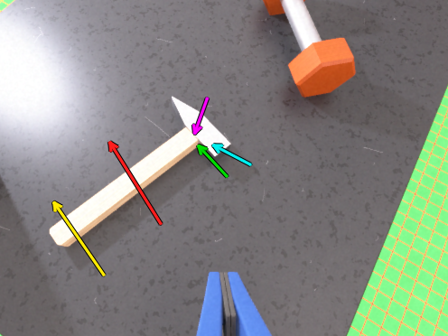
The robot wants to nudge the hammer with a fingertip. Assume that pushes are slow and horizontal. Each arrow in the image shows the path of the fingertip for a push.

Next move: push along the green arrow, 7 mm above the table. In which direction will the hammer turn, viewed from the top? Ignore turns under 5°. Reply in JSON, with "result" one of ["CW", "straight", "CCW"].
{"result": "straight"}
